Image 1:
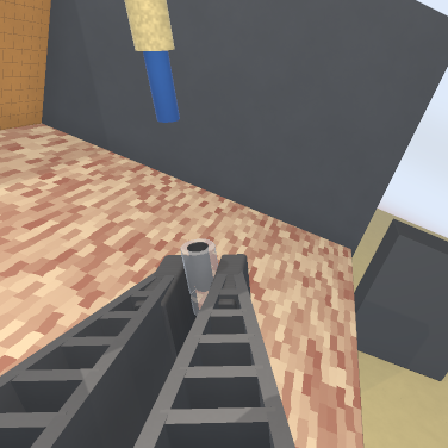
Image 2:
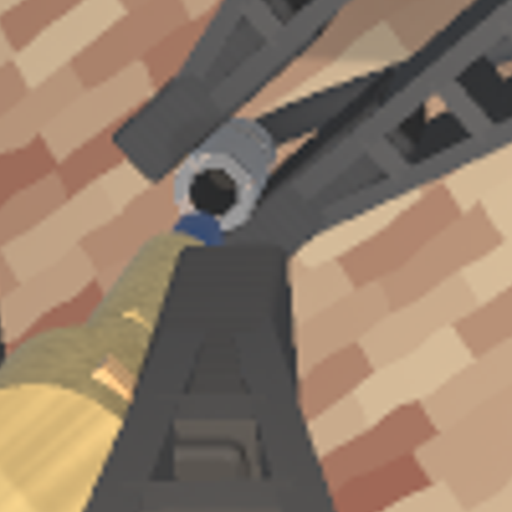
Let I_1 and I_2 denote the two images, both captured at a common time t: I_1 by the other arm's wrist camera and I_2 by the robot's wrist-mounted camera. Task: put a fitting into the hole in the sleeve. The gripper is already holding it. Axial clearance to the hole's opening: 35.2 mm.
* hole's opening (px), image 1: (197, 246)
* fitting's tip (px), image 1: (168, 120)
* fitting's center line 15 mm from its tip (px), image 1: (153, 41)
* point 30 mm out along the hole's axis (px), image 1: (177, 137)
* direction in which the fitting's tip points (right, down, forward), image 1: [0.01, 0.82, 0.57]
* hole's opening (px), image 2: (213, 192)
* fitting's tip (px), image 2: (198, 235)
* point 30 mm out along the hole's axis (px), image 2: (170, 259)
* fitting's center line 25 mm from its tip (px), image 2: (152, 309)
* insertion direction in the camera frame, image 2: [-0.01, -0.35, 0.94]
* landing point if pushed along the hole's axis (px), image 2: (245, 160)
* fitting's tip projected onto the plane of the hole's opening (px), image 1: (194, 256)
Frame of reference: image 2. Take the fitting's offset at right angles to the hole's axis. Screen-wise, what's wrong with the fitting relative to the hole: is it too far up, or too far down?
It's too far up on the screen.
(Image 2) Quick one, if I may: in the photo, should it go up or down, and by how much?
Down, 4 mm
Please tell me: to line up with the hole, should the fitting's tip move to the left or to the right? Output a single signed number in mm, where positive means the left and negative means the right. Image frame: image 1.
-1
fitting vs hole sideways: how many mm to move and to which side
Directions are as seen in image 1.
1 mm, right
